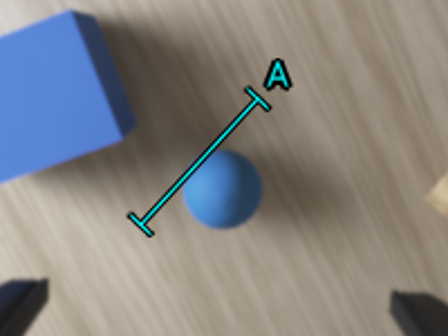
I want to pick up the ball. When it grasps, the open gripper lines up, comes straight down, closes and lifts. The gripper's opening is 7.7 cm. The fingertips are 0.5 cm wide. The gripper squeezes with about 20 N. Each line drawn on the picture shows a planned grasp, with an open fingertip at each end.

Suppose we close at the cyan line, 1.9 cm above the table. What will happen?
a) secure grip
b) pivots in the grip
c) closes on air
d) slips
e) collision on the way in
d
